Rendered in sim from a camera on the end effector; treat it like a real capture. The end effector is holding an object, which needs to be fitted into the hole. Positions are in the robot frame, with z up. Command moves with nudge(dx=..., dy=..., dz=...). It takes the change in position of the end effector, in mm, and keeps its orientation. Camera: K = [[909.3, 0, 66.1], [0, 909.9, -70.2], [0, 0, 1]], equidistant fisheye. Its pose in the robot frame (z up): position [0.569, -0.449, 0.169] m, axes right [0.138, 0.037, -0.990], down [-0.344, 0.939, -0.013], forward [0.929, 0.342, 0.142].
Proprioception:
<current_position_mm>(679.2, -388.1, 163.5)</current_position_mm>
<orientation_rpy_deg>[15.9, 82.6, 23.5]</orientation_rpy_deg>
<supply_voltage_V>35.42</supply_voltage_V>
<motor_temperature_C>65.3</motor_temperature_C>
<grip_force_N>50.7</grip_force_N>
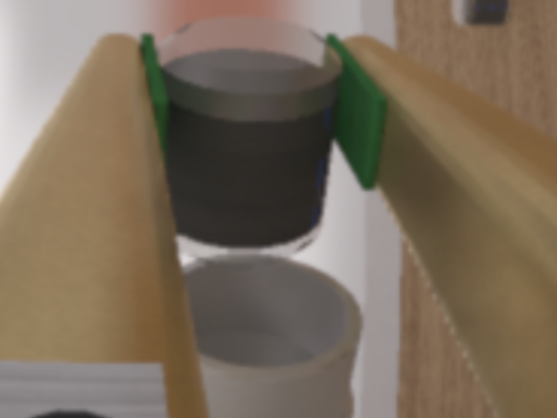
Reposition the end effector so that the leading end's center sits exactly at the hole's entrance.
nudge(dx=-8.1, dy=8.0, dz=-3.3)
